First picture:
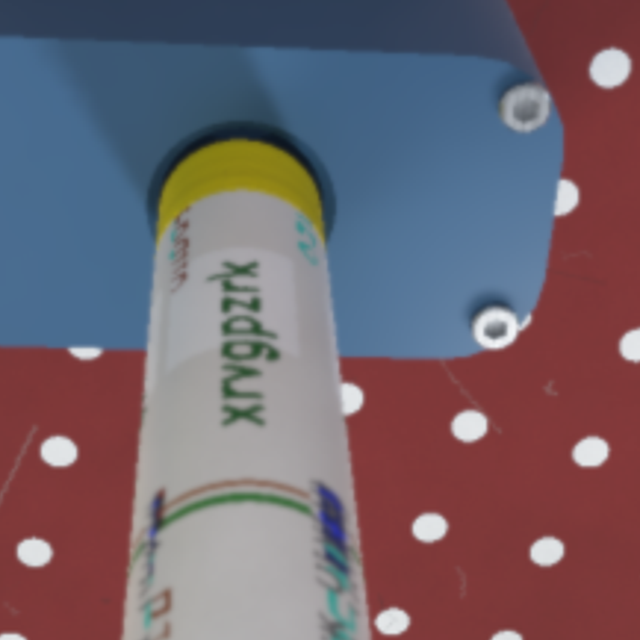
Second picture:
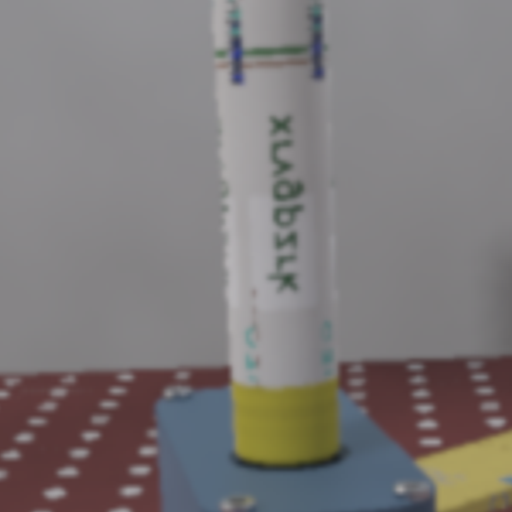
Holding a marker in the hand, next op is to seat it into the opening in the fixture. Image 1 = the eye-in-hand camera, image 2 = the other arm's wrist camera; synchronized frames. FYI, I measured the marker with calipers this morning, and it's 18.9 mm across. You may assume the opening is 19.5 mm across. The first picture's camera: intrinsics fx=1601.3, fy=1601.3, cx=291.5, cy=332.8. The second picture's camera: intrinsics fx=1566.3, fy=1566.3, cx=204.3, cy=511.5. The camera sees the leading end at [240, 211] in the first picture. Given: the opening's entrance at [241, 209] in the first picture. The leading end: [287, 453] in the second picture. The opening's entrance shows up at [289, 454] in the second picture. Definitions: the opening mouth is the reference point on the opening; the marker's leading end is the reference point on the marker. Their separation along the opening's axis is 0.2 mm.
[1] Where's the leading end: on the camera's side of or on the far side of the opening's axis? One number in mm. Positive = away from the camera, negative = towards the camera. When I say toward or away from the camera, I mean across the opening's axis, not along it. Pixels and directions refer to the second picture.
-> 0.1
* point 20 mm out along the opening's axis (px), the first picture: [242, 290]
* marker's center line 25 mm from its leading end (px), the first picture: [241, 315]
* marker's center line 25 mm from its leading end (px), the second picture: [282, 316]
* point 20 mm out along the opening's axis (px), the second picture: [284, 345]
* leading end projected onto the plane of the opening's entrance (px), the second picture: [288, 454]
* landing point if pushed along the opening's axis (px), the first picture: [240, 210]
